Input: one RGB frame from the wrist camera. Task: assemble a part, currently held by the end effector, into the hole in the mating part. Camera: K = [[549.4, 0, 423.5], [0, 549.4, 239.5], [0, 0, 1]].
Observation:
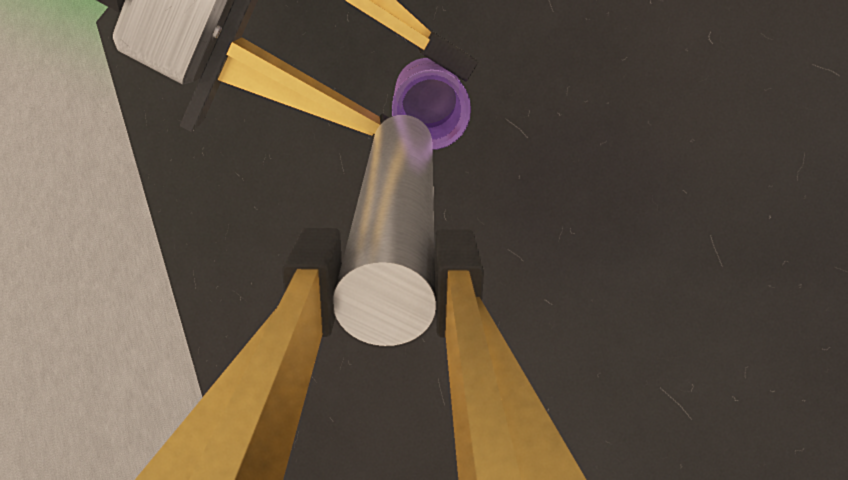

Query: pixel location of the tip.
[403, 143]

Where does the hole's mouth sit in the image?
[431, 111]

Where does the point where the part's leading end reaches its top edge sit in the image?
[402, 114]

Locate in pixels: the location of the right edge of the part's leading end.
[432, 143]

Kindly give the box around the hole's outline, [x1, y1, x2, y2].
[401, 80, 461, 140]

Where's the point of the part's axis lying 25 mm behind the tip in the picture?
[400, 164]

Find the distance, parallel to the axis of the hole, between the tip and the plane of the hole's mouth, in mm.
Unclear when looking along the axis: about 0 to 12 mm. A look from the side would settle it.

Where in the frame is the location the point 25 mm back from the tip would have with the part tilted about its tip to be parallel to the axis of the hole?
[402, 157]

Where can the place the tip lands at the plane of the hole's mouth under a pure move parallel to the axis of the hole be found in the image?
[403, 142]

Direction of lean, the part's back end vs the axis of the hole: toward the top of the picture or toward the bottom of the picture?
Down

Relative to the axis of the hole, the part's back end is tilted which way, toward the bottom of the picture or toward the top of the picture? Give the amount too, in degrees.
Down, 7°

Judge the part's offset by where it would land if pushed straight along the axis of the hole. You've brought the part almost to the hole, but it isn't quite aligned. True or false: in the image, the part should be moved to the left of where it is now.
False

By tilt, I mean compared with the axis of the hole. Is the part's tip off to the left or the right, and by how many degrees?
The right, 2°

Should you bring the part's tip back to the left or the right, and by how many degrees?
The left, 2°

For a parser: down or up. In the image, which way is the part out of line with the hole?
down

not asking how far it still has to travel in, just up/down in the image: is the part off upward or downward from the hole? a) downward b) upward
a

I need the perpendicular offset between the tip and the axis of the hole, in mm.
18.7 mm
